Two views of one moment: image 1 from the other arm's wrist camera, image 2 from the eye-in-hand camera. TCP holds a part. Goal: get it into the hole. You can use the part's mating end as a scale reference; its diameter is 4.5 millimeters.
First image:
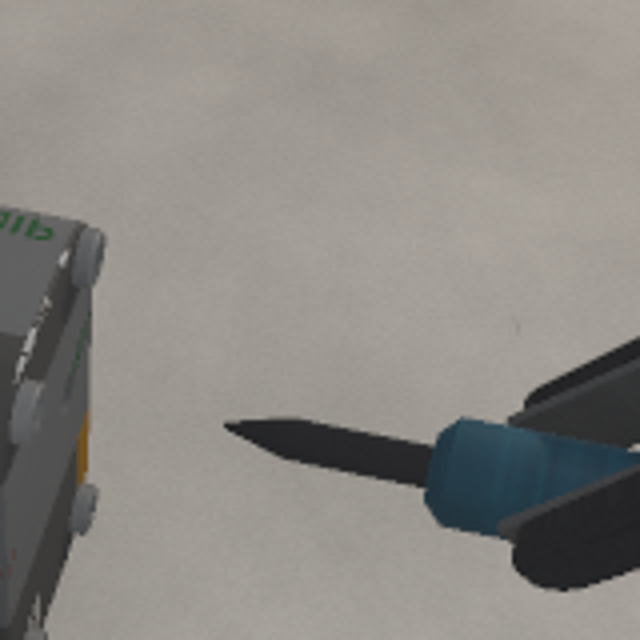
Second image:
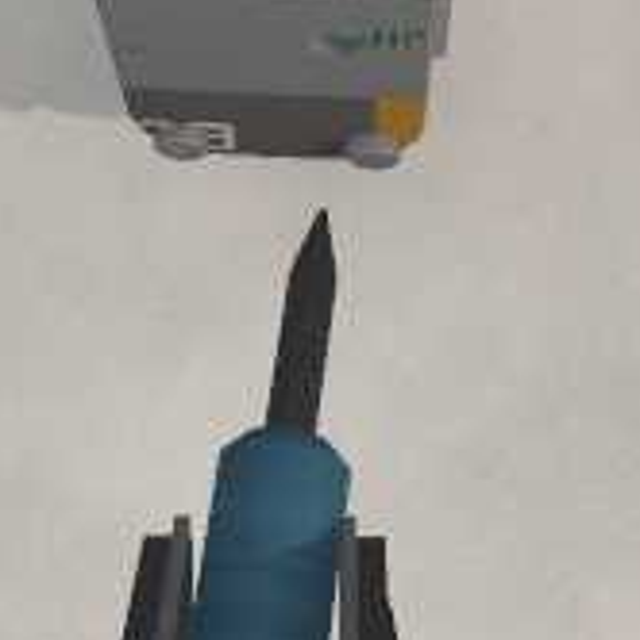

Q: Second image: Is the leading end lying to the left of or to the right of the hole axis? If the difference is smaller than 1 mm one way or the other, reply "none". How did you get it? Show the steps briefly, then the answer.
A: Leading end at (323, 209), hole at (332, 45)
Gap along the axis ≈ 17.1 mm
Pushed straight in, it lands at (333, 45)
Its miss has a component of 0.6 px right
Scale that way ≈ 10.21 px/mm
Offset = 0.6 / 10.21 = 0.1 mm
Answer: none
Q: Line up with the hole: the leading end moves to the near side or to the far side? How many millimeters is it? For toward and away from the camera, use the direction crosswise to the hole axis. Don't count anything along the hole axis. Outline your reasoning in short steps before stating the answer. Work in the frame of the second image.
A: The second image: leading end at (323, 209), hole at (332, 45)
The first image: leading end at (224, 425), hole at (68, 392)
Let g be the gap along the axis, d the offset away from the second image's camera, and s the offset to the right in the second image
s ≈ 0.1 mm
In the second image it looks 15.4 mm out along the axis: 0.91 g + 0.42 d = 15.4
In the first image it looks 0.0 mm across the axis (down is positive): 0.67 d - 0.74 s = 0.0
Solving: g = 16.9 mm, d = 0.1 mm
Answer: 0.1 mm to the near side
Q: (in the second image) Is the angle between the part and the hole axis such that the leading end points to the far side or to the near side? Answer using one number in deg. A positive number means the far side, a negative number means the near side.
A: +5
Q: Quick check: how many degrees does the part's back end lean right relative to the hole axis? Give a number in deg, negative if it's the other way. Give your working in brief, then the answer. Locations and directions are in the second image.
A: Leading end at (323, 209)
30 mm back along its center line: (275, 529)
If it were straight, that would be at (303, 539)
The difference has a component of 28.2 px left
At about 11.76 px/mm, that's 28.2 / 11.76 = 2.4 mm
Its back end leans asin(2.4 / 30) = 5° that way, so its leading end points right
Answer: -5
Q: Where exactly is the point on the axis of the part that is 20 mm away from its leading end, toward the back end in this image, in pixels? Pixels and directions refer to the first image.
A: (410, 463)
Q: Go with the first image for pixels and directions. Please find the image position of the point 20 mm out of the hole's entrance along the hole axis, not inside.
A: (251, 431)
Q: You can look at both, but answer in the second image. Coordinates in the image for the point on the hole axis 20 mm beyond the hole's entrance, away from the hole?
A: (320, 239)
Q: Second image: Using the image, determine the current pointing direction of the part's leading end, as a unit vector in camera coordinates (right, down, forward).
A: [0.14, -0.84, 0.53]
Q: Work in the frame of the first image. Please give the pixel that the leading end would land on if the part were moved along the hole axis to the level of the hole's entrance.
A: (68, 391)
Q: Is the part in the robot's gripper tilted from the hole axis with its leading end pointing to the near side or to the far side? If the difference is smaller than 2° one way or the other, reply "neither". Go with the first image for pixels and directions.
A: far side
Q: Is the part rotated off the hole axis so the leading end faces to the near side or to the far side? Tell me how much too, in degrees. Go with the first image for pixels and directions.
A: 7° to the far side
